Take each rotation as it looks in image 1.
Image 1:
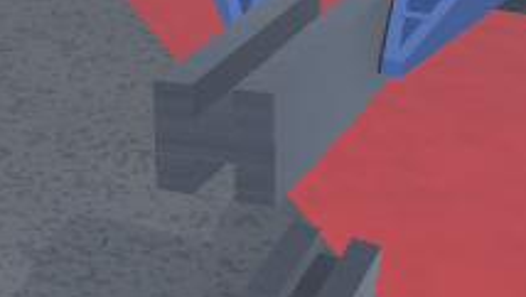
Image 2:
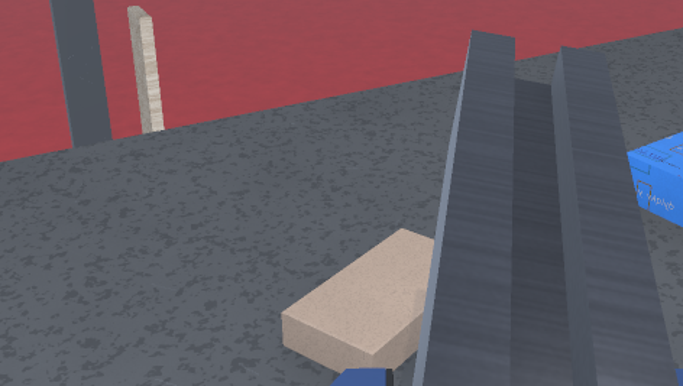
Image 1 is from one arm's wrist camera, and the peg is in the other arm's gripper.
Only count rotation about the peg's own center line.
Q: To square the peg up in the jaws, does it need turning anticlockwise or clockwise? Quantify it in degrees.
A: 8 degrees clockwise

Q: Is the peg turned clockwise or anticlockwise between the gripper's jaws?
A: Anticlockwise

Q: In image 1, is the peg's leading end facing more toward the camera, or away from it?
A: Toward
